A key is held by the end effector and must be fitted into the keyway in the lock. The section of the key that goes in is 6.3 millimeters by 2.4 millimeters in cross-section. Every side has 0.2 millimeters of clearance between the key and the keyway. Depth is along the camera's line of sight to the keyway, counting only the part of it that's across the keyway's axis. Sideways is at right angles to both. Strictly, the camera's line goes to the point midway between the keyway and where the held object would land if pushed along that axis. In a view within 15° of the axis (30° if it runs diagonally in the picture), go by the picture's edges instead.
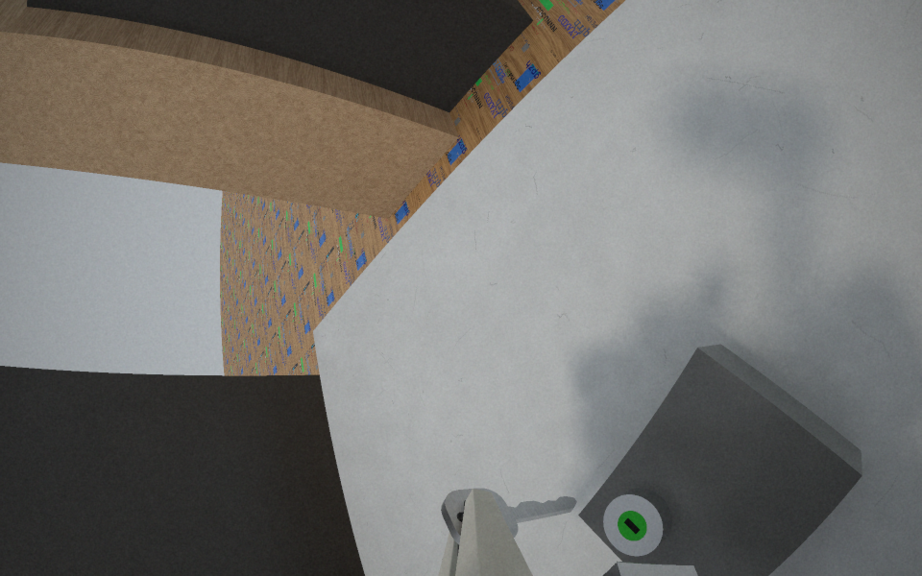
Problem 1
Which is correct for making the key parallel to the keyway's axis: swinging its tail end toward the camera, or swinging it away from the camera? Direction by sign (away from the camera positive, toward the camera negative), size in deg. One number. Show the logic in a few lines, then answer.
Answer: Tip at (573, 501)
30 mm back along its center line: (501, 515)
If it were straight, that would be at (513, 529)
The difference has a component of 5.0 px away from the camera
At about 2.27 px/mm, that's 5.0 / 2.27 = 2.2 mm
Its tail end leans asin(2.2 / 30) = 4° that way, so its tip points toward the camera
Answer: -4
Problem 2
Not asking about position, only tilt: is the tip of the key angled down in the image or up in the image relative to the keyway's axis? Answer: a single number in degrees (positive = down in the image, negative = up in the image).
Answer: 11
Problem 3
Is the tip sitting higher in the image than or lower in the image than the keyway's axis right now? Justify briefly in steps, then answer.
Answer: Tip at (573, 501), keyway at (632, 526)
Gap along the axis ≈ 19.0 mm
Pushed straight in, it lands at (603, 486)
Its miss has a component of 48.4 px up in the image
Scale that way ≈ 2.59 px/mm
Offset = 48.4 / 2.59 = 18.7 mm
Answer: Higher
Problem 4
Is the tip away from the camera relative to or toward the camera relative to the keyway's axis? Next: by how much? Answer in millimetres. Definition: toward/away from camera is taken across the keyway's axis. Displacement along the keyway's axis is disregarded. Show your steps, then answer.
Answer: Tip at (573, 501), keyway at (632, 526)
Gap along the axis ≈ 19.0 mm
Pushed straight in, it lands at (603, 486)
Its miss has a component of 4.0 px away from the camera
Scale that way ≈ 2.25 px/mm
Offset = 4.0 / 2.25 = 1.8 mm
Answer: Away, 1.8 mm
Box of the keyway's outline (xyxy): [623, 517, 640, 534]
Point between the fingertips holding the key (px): (470, 507)
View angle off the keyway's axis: 35°
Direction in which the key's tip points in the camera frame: [0.85, 0.15, 0.50]
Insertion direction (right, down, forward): [0.75, 0.07, 0.66]
